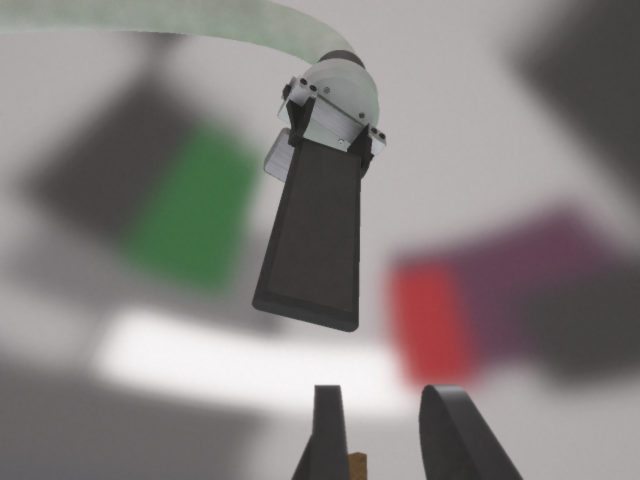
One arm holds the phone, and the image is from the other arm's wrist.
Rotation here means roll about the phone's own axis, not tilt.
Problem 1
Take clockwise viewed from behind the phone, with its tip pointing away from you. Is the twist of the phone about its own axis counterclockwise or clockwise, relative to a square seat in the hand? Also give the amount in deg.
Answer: Clockwise, 15°

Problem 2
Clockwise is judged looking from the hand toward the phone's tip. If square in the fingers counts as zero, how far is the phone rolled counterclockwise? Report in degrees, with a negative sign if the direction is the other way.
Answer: -15
